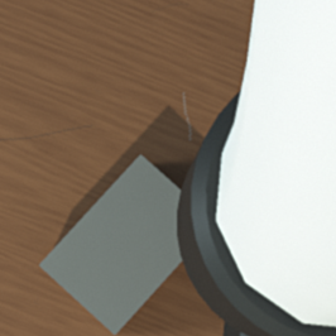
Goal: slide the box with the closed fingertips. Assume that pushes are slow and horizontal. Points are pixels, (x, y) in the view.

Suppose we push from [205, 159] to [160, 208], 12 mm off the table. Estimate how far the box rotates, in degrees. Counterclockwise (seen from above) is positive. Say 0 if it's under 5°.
0
